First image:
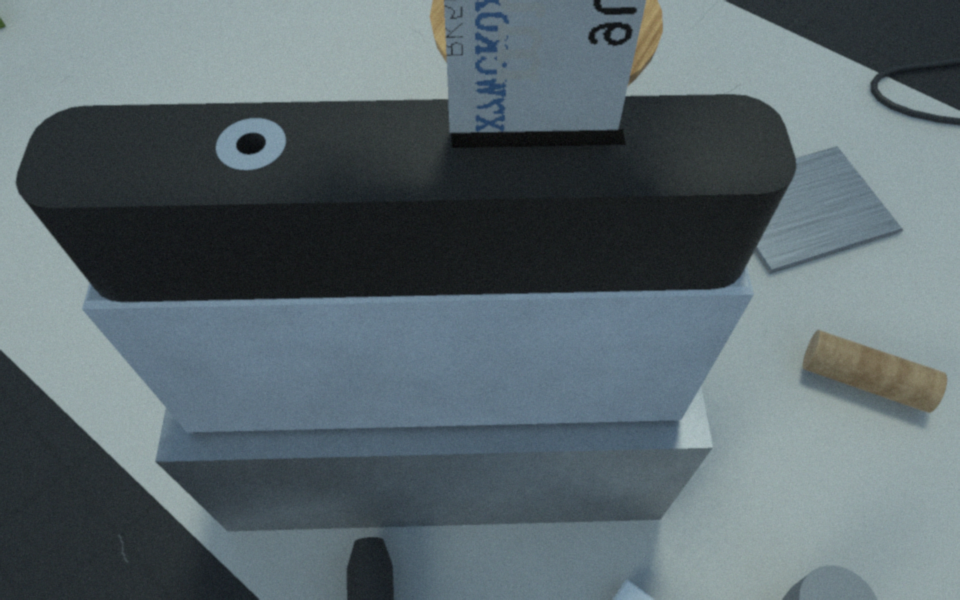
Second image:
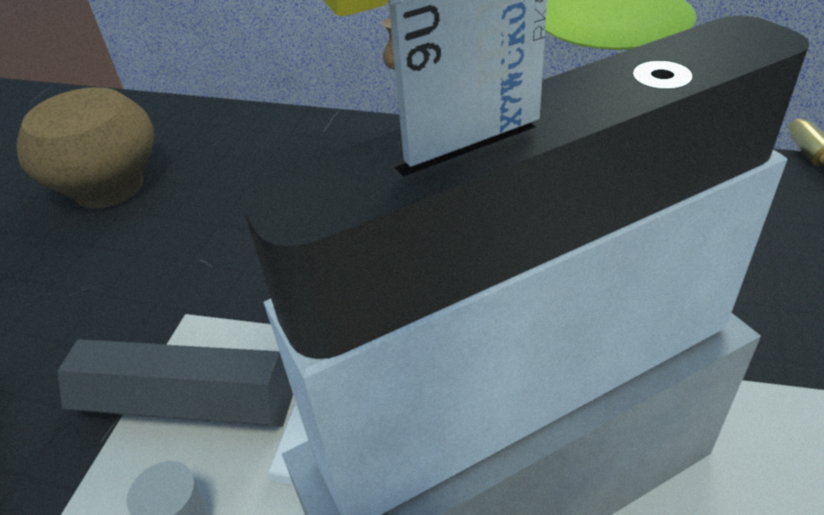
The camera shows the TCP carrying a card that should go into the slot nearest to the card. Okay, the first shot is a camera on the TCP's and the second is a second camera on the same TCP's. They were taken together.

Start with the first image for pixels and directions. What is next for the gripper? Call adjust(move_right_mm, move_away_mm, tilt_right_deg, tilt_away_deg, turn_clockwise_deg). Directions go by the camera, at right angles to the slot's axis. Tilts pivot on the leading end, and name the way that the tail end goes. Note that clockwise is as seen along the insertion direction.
adjust(0.8, -0.8, 0, 0, 0)
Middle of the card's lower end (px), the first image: (533, 126)
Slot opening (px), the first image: (538, 138)
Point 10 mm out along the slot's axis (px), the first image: (543, 86)
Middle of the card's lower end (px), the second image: (473, 139)
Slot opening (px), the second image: (467, 146)
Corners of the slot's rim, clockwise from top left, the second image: (393, 167), (525, 118), (536, 127), (403, 176)
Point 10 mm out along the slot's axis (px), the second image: (465, 90)
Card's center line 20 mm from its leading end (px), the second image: (472, 16)
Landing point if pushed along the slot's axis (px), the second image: (473, 147)
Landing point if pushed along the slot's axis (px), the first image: (532, 133)

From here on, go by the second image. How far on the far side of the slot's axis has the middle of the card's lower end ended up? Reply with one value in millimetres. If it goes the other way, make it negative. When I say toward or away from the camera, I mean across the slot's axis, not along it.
-0.4

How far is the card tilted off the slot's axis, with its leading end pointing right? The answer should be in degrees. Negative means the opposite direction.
0

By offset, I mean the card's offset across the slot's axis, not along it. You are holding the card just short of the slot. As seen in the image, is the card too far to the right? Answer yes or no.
Yes

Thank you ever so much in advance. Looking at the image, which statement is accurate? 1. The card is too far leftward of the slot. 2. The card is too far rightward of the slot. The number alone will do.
2
